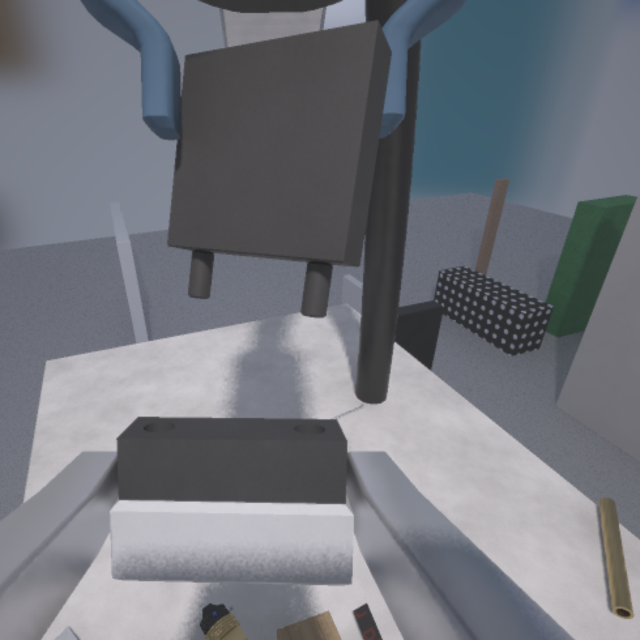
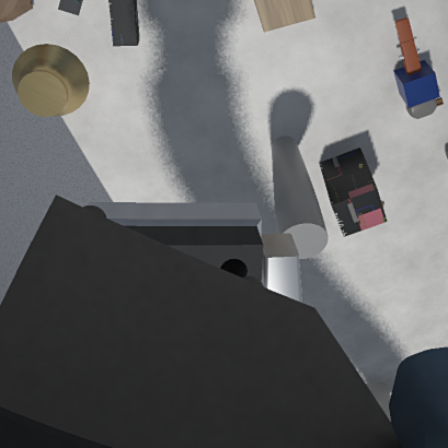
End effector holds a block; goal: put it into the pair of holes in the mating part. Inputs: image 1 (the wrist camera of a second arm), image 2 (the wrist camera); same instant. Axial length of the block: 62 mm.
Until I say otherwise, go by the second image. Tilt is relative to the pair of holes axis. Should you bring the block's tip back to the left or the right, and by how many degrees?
The right, 7°
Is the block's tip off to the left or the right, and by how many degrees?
The left, 7°
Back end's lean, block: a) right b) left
a
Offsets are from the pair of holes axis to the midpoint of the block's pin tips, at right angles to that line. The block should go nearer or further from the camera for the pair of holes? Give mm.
Further, 16.4 mm.
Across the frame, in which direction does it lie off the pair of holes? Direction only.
right
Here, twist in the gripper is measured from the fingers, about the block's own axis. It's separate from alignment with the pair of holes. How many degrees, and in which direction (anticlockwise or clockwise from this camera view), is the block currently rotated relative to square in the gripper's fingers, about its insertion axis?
28°, clockwise
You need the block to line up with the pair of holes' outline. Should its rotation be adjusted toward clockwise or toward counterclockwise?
It should be adjusted toward counterclockwise.
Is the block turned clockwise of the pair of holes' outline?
Yes.
